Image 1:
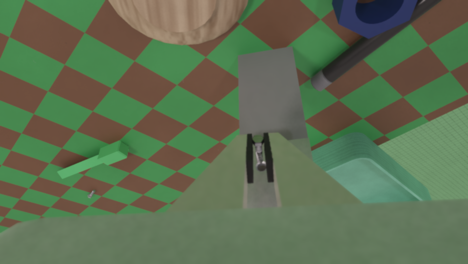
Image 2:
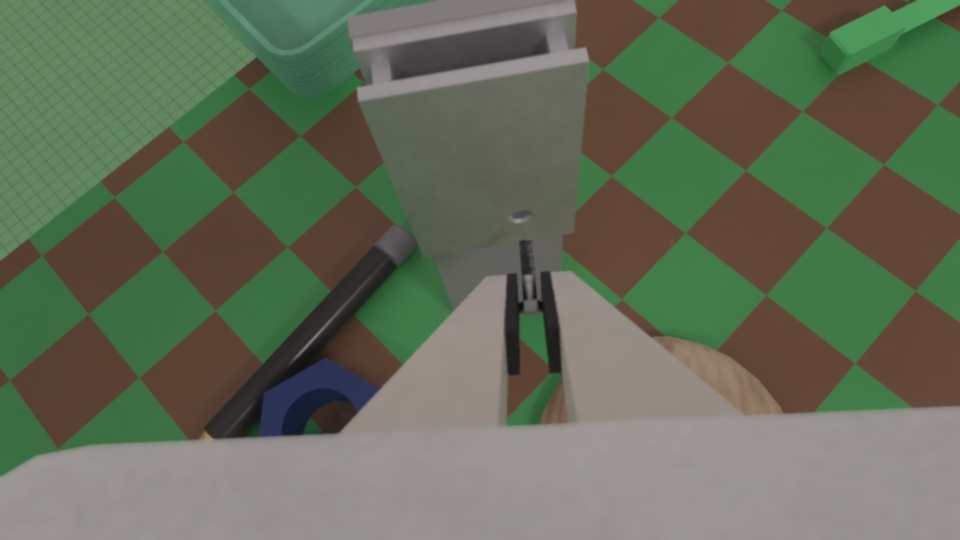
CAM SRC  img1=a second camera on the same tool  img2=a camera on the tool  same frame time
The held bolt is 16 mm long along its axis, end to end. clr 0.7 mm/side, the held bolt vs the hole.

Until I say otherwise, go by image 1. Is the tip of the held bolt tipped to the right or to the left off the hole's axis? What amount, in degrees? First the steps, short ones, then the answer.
Tip at (259, 161)
10 mm back along its center line: (258, 147)
If it were straight, that would be at (256, 148)
The difference has a component of 2.5 px to the right
At about 2.32 px/mm, that's 2.5 / 2.32 = 1.1 mm
Its tail end leans asin(1.1 / 10) = 6° that way, so its tip points to the left
Answer: Left, 6°

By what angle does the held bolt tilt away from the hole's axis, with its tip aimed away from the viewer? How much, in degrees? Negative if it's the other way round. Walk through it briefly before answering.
If it were straight, the held bolt would be seen about 33° from end-on
It's seen about 36° from end-on
Its tail end leans 36 - 33 = 3° away from the viewer, so its tip points toward the viewer
Answer: -3

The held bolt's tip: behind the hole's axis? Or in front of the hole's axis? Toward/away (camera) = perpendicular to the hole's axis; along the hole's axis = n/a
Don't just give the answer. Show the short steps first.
Image 1: tip at (259, 161), hole at (261, 166)
Image 2: tip at (525, 240), hole at (521, 216)
Let g be the gap along the axis, d the offset away from image 1's camera, and s the offset to the right in image 1
s ≈ -0.2 mm
In image 1 it looks 2.5 mm out along the axis: 0.53 g + 0.85 d = 2.5
In image 2 it looks 5.2 mm out along the axis: 0.9 g + 0.44 d + 0.05 s = 5.2
Solving: g = 6.3 mm, d = -1.0 mm
Answer: In front
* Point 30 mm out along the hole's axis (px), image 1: (251, 127)
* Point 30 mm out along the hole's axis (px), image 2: (545, 348)
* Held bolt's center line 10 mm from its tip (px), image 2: (529, 285)
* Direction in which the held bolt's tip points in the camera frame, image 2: [-0.05, -0.95, 0.32]
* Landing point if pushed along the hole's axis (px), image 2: (520, 214)
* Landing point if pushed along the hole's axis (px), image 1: (261, 168)

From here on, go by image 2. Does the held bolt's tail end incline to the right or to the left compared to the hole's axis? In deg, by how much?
Left, 6°

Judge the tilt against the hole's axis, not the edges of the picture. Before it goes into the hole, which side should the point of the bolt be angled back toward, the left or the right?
It should be angled back toward the left.
